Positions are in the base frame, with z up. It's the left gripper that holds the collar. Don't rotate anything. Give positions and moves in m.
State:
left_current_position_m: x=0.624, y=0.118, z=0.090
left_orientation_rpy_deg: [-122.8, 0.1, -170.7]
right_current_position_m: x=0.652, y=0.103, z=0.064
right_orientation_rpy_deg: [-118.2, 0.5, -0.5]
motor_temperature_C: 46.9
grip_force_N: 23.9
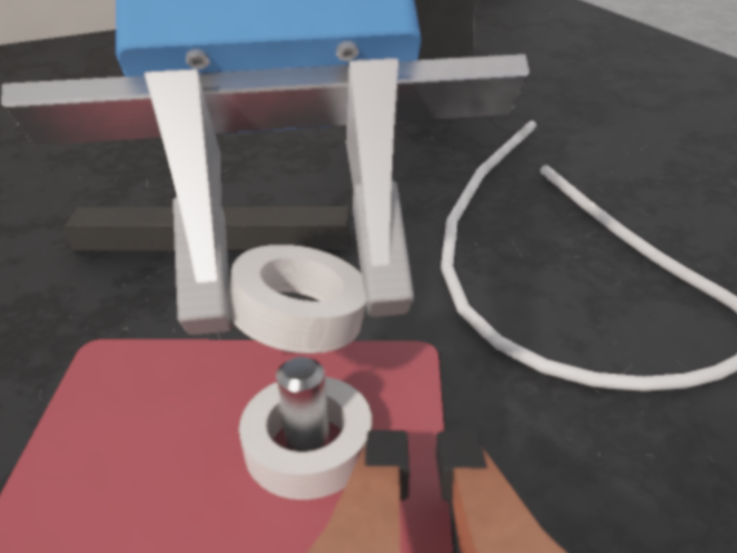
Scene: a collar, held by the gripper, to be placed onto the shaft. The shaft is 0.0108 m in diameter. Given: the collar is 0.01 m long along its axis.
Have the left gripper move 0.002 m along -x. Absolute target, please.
x=0.622, y=0.118, z=0.090

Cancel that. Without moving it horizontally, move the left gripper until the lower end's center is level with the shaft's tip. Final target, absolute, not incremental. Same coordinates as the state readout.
x=0.624, y=0.118, z=0.086
